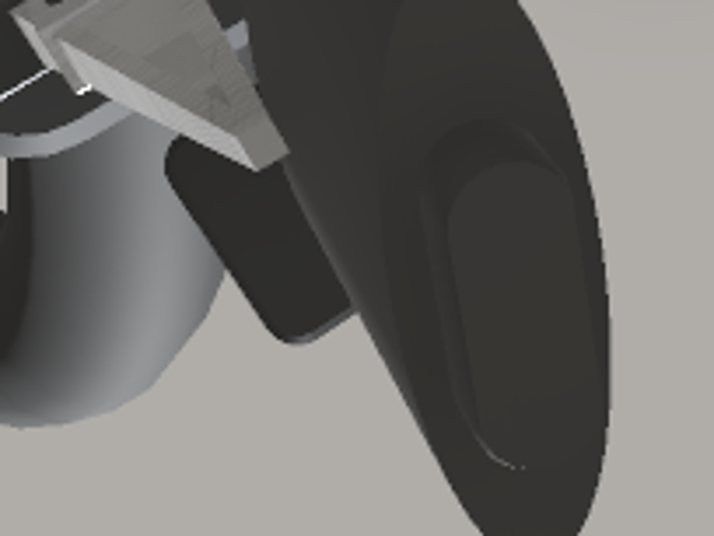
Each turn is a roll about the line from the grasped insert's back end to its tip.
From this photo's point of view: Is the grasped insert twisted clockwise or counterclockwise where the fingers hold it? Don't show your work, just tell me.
clockwise
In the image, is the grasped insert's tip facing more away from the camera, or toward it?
toward
